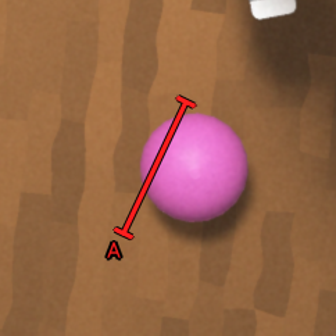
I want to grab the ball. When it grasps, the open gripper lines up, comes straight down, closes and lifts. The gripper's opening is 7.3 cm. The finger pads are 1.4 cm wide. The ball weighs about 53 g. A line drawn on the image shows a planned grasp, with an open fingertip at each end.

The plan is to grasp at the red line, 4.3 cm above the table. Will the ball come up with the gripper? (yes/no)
no
